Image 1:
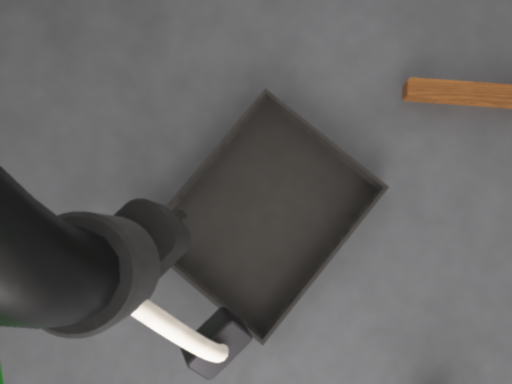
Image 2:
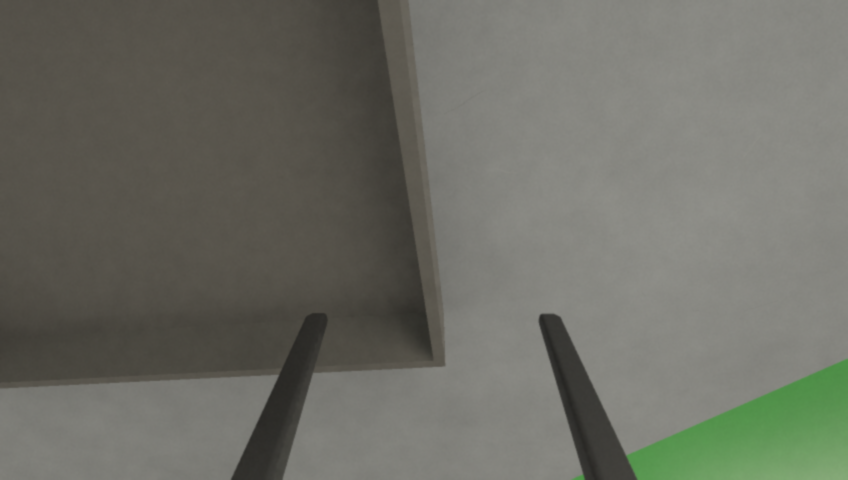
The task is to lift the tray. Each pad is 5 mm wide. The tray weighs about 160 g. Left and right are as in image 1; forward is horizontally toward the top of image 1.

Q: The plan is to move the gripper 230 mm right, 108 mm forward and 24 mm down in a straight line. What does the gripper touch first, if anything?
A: The tray
